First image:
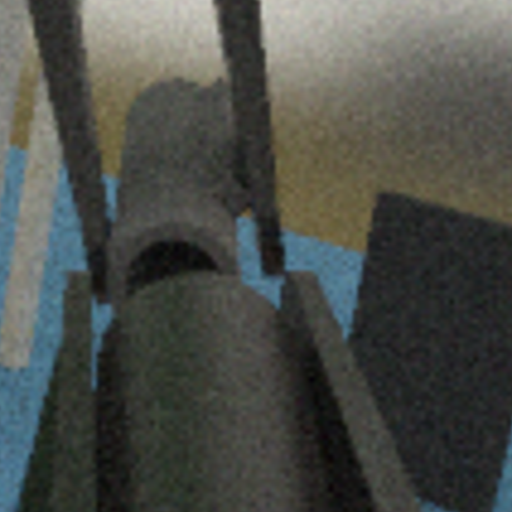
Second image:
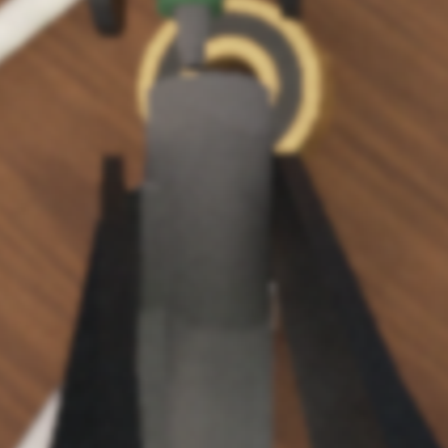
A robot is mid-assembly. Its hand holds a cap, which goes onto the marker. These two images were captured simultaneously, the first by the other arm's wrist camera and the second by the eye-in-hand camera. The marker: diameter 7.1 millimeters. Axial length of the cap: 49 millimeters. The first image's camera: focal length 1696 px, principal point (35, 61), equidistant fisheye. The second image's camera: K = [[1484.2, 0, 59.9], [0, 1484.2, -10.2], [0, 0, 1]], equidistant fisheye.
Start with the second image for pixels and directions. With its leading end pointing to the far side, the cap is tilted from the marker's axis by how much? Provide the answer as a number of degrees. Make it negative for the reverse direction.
-1.3
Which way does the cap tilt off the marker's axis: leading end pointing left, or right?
Right
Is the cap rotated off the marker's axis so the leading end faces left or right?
Right
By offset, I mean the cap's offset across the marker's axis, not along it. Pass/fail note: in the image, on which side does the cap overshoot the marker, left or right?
Right
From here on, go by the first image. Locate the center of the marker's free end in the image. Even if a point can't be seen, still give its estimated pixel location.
(190, 293)
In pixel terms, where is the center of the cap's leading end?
(173, 284)
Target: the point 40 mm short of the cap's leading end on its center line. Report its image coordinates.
(176, 151)
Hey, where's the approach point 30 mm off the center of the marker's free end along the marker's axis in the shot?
(178, 179)
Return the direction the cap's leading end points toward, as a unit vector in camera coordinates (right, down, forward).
[-0.09, 0.23, -0.97]
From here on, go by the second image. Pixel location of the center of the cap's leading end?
(208, 88)
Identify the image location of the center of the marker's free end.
(193, 67)
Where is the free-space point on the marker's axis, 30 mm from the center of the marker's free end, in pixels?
(202, 398)
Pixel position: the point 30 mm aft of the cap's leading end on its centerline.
(206, 422)
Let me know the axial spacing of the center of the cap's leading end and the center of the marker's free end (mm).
2.1 mm
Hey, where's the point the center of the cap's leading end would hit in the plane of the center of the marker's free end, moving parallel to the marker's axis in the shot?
(208, 66)
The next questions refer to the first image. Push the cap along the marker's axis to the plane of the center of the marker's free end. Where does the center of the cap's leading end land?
(173, 293)
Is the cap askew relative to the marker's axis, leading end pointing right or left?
Left
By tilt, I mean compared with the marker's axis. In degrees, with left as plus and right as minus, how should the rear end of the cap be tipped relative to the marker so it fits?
+2.0°
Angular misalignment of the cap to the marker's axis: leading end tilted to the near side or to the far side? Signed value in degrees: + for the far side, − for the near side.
-1.3
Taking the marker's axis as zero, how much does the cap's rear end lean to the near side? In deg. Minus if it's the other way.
-1.3
